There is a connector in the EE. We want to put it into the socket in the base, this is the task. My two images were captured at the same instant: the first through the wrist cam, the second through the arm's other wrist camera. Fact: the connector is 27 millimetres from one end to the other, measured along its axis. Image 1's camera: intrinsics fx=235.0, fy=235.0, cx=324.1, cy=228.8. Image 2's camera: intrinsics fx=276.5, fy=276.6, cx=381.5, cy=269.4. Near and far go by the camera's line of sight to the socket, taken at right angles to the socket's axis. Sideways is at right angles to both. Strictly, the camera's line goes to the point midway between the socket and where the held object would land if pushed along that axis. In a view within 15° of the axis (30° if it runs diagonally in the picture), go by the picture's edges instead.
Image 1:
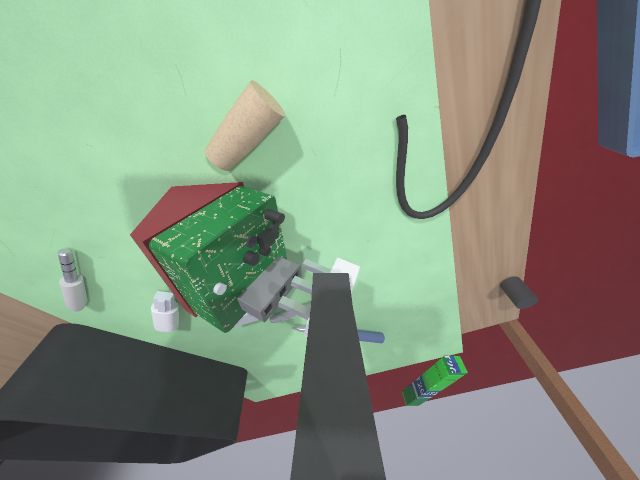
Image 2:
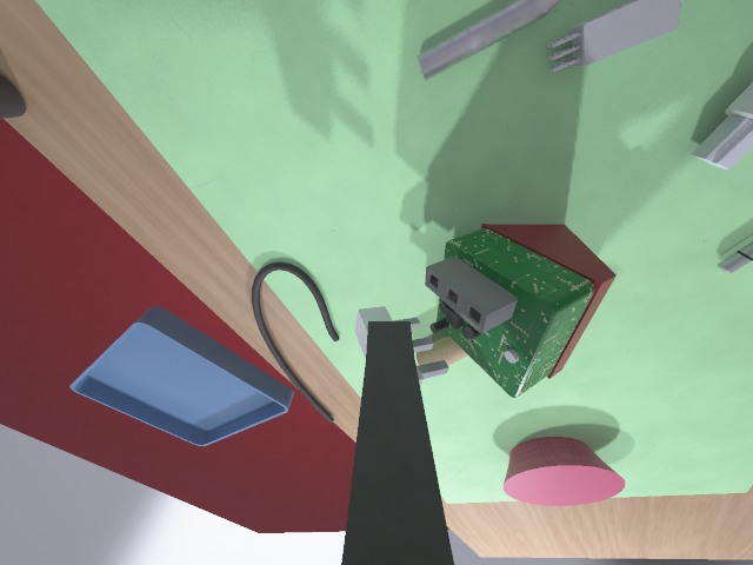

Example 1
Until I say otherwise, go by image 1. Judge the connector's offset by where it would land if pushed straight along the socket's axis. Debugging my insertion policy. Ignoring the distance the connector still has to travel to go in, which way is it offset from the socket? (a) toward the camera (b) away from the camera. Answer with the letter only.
a
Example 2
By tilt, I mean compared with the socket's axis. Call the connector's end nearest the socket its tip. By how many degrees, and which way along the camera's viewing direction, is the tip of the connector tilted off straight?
14.6° toward the camera
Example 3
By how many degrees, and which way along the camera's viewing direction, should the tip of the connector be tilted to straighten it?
14.6° away from the camera
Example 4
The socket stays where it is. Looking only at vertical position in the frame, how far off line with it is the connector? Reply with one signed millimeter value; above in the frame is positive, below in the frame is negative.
+7 mm
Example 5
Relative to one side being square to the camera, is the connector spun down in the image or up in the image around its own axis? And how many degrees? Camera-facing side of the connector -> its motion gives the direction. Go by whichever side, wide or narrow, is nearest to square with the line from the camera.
Up, 33.6 deg
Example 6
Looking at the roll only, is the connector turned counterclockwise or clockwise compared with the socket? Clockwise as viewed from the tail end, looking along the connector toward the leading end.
Clockwise
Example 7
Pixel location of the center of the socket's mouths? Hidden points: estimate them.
(283, 292)
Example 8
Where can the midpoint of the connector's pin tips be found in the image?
(293, 280)
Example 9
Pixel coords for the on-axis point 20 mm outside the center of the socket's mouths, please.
(314, 307)
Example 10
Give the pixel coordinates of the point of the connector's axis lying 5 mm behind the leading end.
(302, 284)
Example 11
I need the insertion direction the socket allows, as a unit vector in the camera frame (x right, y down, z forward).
[-0.87, -0.29, 0.40]
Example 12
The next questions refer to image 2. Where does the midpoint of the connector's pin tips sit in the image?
(430, 343)
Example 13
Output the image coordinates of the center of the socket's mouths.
(451, 297)
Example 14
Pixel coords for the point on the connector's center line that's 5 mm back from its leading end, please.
(420, 345)
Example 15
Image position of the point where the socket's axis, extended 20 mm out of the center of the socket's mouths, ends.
(410, 316)
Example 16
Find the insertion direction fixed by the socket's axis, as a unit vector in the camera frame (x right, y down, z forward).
[0.87, -0.31, 0.39]
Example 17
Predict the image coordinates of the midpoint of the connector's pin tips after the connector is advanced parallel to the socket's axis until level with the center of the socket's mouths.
(450, 333)
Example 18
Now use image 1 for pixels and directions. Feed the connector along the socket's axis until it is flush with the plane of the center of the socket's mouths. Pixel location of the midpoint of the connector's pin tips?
(275, 272)
